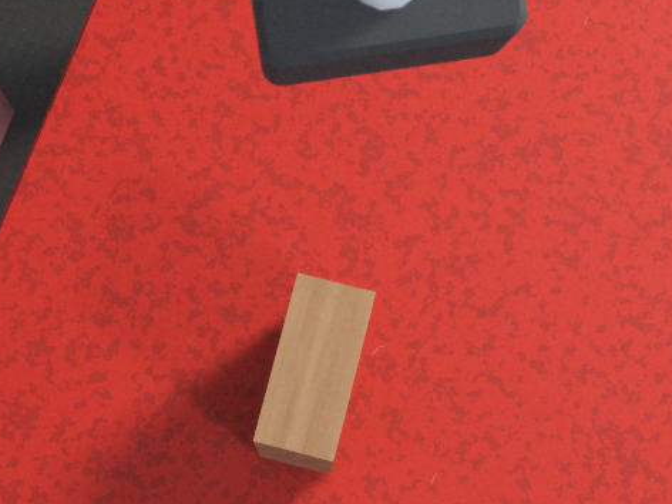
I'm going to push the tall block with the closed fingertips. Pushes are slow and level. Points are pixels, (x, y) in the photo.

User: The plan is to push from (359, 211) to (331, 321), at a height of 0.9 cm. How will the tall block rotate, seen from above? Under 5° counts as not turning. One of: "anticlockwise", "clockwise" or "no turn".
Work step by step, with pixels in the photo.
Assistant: In the photo, it goes mostly down.
The center of mass is at (314, 378). Projected to the push's height, it's at (314, 387).
The push's line passes through the center of mass.
Pushing down, through the center of mass, slides it with almost no turn.
Answer: no turn
